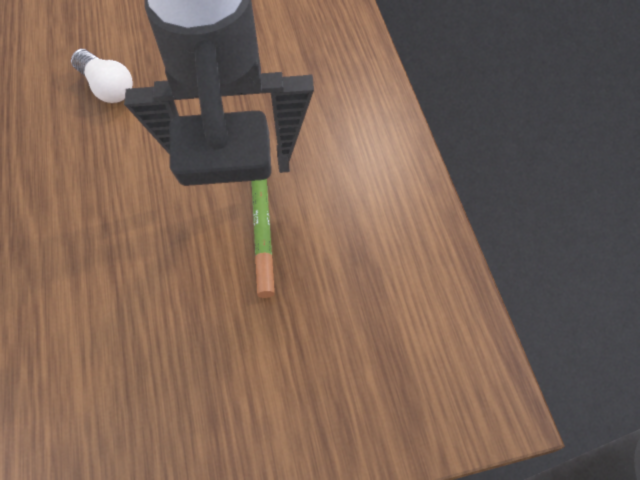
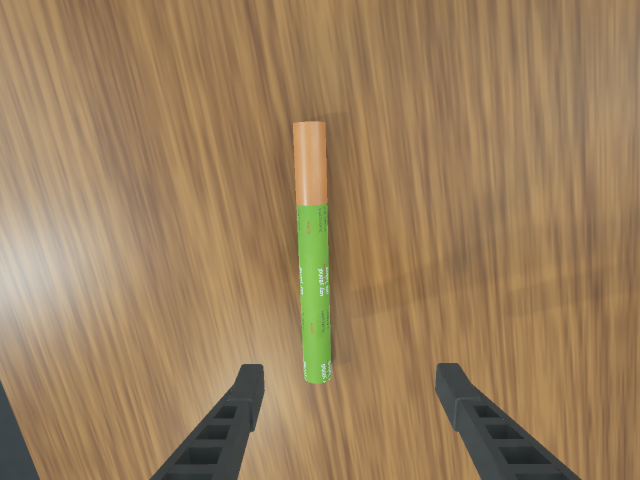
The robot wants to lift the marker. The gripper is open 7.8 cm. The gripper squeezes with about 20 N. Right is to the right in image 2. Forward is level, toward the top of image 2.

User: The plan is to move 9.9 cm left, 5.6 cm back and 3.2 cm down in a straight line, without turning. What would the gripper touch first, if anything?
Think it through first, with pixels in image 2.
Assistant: Path of the gripper's tip: [349, 378] to [172, 430]
Height above the table: 4.9 cm to 1.7 cm
Nothing is in the way.
Answer: Nothing
